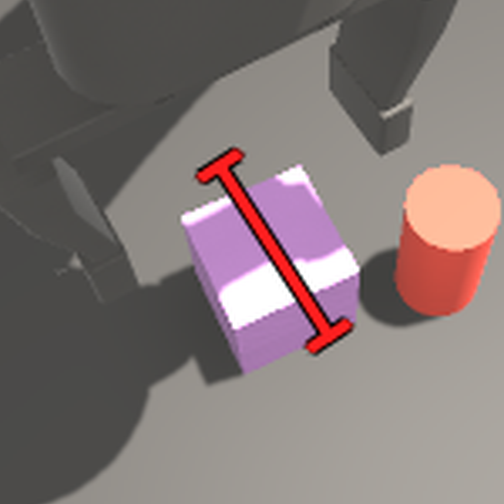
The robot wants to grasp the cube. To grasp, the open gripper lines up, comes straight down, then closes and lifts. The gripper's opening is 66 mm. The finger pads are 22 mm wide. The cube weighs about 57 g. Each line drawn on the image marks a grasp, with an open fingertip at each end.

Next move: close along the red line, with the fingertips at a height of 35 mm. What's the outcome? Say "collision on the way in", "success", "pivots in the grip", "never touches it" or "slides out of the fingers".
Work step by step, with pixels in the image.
Open fingertips: (219, 165) and (329, 335)
Way in: clear.
The fingers overlap it by 4 mm from their tips.
Width at the pads: 41 mm
Once gripped, the pads press on it head-on.
Weight: about 57 g
Center of mass: (272, 271), 1 mm horizontally from the middle of where it's gripped
The pads can hold that.
Answer: success
